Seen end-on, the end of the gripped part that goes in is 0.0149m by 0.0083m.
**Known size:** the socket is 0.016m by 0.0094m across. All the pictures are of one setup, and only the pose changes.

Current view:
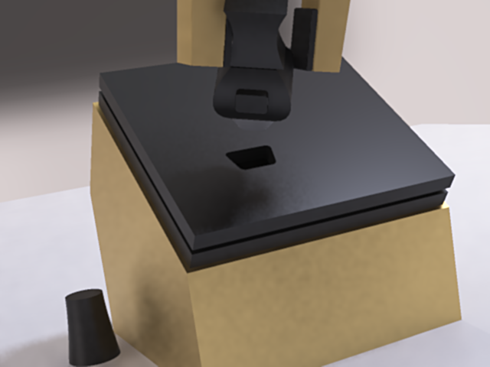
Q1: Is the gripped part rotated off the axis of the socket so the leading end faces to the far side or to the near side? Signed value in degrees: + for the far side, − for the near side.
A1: 9
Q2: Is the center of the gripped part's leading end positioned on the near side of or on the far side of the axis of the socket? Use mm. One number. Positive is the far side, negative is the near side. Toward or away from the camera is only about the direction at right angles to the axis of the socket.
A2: 1
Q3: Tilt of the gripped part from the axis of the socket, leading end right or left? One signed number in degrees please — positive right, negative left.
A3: 7
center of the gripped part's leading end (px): [253, 124]
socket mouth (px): [253, 157]
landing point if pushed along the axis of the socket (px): [247, 154]

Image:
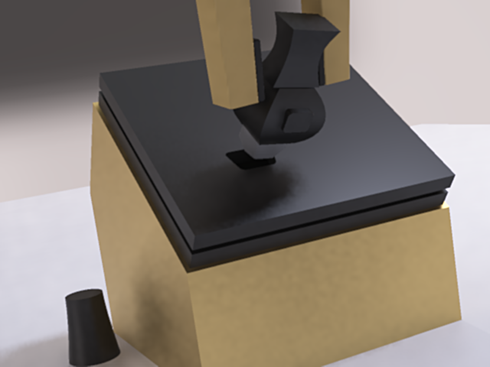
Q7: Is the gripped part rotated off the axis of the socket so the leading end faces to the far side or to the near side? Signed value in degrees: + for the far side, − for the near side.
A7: -8
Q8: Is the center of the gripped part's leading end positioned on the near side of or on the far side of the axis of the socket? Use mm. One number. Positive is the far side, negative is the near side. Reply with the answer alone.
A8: -1
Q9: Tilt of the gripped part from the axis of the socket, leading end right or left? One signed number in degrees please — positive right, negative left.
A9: -7
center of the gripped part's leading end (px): [260, 153]
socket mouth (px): [253, 157]
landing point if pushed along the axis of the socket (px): [258, 160]

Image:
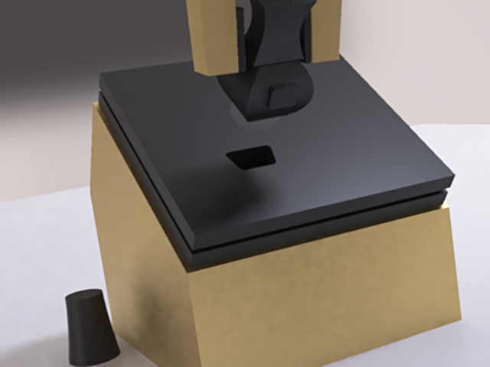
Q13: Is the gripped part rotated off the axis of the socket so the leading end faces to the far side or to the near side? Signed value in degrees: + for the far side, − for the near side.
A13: 0
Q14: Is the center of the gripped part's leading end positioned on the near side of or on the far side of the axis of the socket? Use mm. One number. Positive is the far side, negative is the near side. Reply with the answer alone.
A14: 2
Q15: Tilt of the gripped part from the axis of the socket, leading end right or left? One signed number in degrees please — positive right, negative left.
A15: 0
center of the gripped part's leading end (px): [254, 127]
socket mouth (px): [253, 157]
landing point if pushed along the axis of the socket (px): [249, 153]

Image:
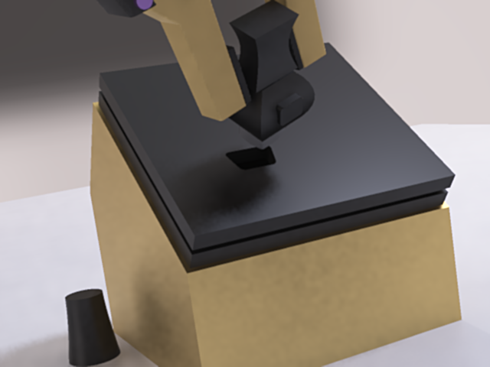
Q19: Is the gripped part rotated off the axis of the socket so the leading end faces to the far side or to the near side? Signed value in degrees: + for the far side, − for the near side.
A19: 6
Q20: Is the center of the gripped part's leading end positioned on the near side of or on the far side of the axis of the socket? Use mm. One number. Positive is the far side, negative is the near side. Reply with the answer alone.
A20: 5
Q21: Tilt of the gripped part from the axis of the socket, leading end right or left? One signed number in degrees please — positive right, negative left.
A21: 9
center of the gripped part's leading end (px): [265, 140]
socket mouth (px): [253, 157]
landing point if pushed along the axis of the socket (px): [262, 150]
